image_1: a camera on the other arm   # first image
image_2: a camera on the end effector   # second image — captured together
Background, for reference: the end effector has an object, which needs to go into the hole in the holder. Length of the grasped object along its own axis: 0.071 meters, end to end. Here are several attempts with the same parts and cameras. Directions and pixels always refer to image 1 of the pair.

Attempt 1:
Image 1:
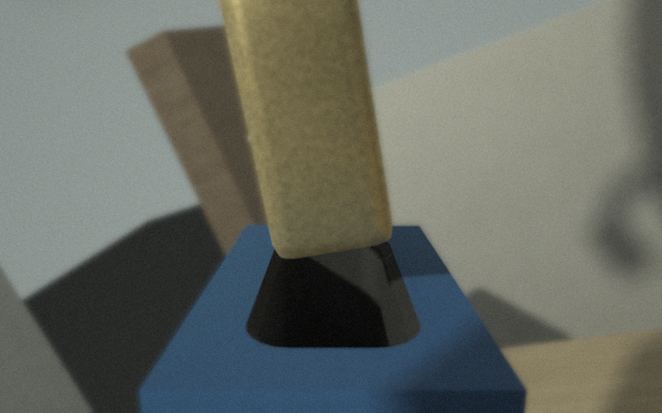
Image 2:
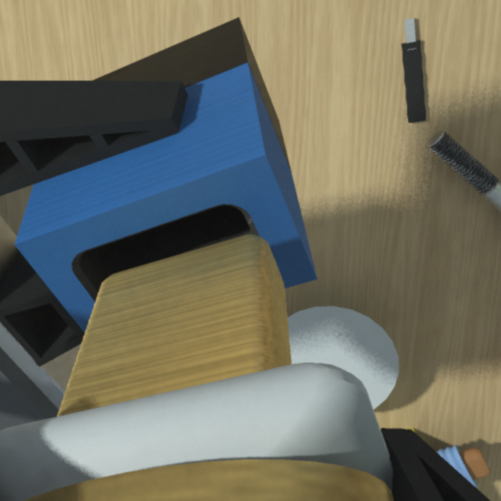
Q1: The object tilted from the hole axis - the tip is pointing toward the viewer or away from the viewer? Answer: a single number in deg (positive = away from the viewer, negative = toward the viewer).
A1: +1.0
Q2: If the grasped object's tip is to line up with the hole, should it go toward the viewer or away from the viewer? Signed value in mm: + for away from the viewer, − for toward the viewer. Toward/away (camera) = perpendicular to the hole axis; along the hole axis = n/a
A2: -4
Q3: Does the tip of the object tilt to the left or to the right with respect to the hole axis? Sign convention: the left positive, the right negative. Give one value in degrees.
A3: -10.1
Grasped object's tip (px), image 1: [336, 214]
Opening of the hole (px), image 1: [333, 276]
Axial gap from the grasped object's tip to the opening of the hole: 6 mm

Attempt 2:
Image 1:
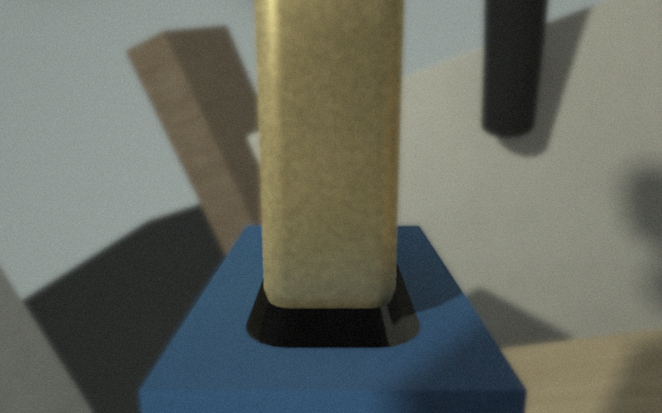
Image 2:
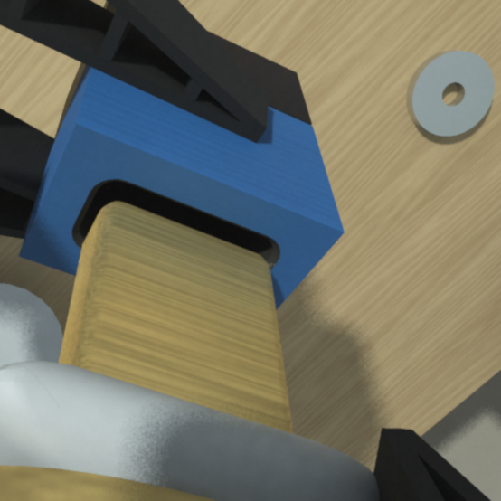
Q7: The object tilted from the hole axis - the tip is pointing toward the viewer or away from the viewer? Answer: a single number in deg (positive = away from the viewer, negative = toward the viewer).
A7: +0.3
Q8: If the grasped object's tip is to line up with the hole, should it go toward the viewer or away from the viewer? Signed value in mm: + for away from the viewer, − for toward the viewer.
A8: 0
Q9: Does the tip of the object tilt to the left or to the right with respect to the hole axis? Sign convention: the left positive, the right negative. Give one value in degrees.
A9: 0.0
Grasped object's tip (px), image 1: [330, 256]
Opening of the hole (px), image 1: [333, 276]
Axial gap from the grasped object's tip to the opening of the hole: 2 mm
